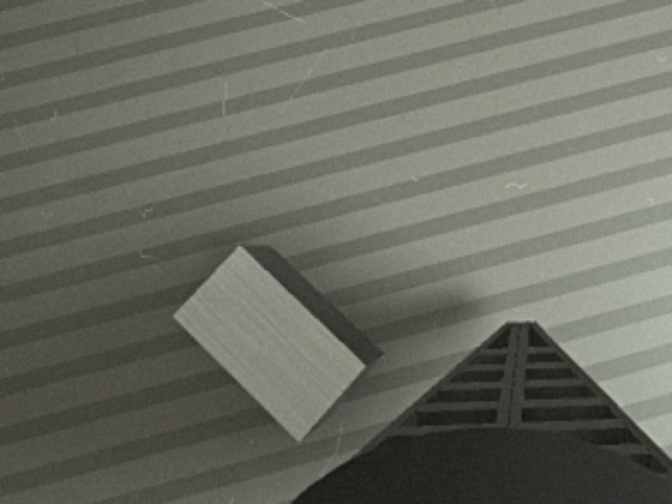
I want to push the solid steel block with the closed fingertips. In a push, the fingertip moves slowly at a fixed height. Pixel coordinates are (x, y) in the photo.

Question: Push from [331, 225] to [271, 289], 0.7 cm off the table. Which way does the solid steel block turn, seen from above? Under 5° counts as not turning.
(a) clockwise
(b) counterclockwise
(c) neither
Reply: b
